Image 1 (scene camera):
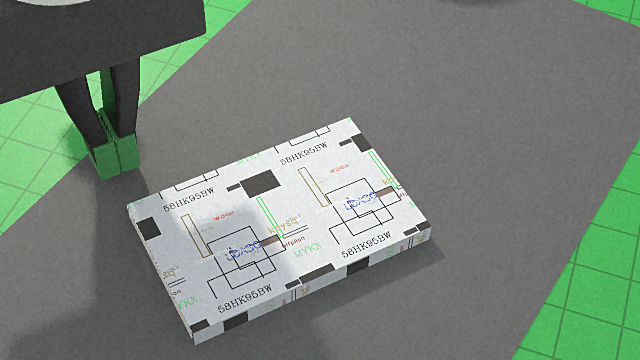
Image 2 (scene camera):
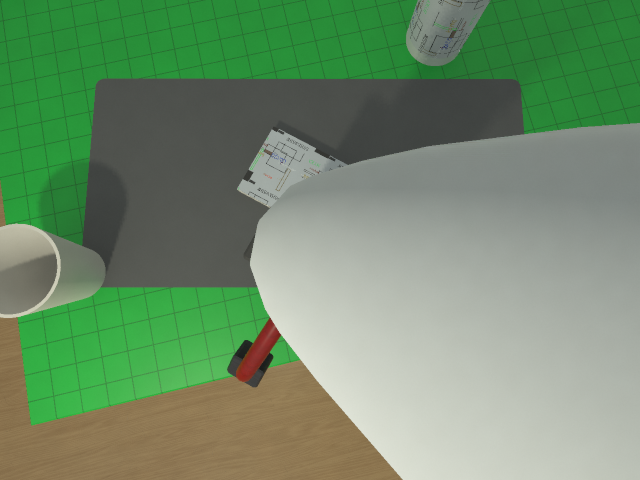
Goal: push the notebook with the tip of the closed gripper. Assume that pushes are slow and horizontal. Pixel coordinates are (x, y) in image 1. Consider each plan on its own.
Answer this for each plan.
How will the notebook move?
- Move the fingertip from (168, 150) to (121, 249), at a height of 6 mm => It slides, and turns counterclockwise by about 20° (seen from above).
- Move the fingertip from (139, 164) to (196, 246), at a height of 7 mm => It slides, and turns counterclockwise by about 25° (seen from above).
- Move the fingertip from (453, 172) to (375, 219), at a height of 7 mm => It slides, and turns clockwise by about 5° (seen from above).
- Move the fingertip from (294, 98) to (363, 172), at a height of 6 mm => It slides, and turns clockwise by about 25° (seen from above).
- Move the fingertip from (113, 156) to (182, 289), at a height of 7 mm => It slides, and turns counterclockwise by about 40° (seen from above).
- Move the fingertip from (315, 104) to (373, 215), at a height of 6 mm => It slides, and turns clockwise by about 40° (seen from above).
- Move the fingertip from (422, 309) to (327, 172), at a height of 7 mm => It slides, and turns counterclockwise by about 40° (seen from above).
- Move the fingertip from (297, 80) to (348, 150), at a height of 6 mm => It slides, and turns clockwise by about 15° (seen from above).
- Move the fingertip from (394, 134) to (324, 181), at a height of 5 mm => It slides along with almost no turn.
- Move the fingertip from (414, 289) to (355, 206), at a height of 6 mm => It slides, and turns counterclockwise by about 25° (seen from above).
